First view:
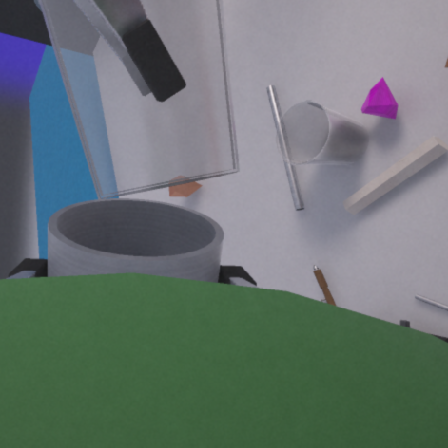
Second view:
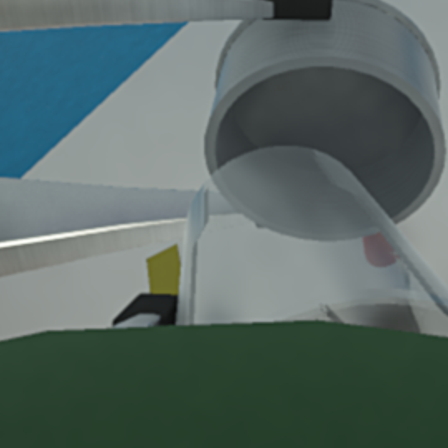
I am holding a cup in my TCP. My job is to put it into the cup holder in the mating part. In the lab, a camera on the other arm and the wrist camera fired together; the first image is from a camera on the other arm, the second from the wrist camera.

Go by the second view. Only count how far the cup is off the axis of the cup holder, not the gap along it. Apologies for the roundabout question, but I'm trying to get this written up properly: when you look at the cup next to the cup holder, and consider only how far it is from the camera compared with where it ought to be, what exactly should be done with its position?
Move it closer to the camera

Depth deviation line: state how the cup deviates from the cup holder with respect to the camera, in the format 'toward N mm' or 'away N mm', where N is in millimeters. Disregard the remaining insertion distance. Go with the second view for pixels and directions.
away 8.7 mm

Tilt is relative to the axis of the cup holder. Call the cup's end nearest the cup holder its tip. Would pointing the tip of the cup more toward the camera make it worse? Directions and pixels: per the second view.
No

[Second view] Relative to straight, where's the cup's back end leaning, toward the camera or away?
It's leaning toward the camera.

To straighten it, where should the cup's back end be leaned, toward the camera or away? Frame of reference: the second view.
It should be leaned away from the camera.

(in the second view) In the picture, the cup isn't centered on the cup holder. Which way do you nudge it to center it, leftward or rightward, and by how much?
Rightward, 9.6 mm

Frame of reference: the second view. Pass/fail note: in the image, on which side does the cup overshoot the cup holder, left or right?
Left

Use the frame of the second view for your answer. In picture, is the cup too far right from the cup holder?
No

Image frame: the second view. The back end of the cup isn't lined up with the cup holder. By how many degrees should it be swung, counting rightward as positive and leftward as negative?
-14°
